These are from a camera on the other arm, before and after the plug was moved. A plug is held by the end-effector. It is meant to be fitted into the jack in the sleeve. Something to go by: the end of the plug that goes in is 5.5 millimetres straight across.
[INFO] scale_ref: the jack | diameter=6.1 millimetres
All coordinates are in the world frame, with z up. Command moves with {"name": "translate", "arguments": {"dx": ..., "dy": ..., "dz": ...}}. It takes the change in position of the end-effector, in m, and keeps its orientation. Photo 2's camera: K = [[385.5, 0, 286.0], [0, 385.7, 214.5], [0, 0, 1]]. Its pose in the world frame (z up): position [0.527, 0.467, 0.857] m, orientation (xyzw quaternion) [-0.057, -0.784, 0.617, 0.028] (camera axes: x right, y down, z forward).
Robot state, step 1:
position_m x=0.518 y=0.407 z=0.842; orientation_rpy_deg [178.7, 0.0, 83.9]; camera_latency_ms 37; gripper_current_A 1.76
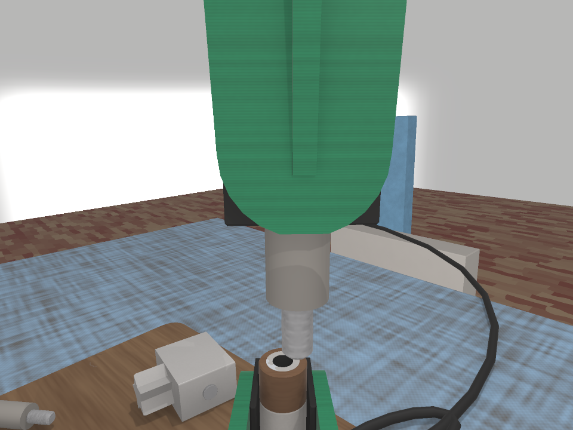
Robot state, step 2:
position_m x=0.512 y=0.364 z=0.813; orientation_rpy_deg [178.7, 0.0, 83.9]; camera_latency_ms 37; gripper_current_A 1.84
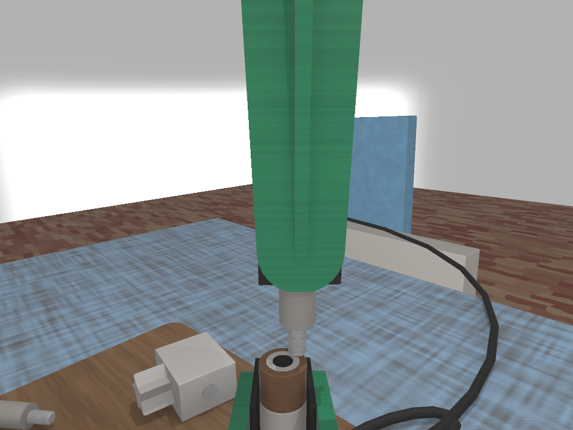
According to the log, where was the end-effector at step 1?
x=0.518 y=0.407 z=0.842
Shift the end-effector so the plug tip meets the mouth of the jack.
{"name": "translate", "arguments": {"dx": 0.005, "dy": 0.003, "dz": 0.000}}
